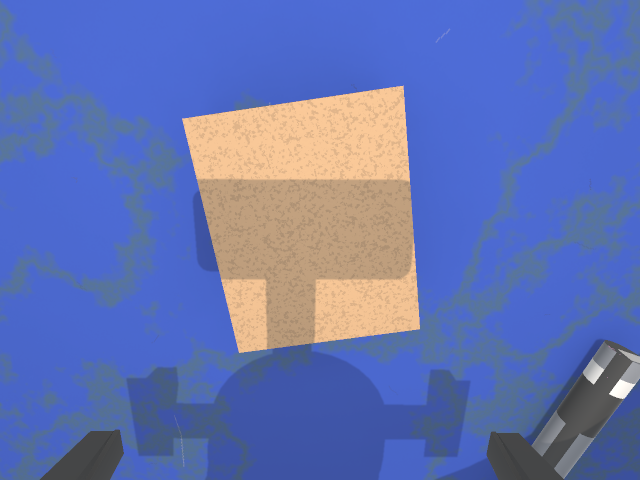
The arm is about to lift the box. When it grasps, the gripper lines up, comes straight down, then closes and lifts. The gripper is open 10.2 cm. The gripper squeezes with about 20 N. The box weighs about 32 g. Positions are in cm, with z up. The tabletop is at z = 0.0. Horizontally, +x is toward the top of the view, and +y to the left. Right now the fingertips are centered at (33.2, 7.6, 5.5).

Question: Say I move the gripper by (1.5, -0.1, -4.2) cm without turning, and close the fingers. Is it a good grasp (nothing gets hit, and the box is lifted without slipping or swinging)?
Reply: Yes.
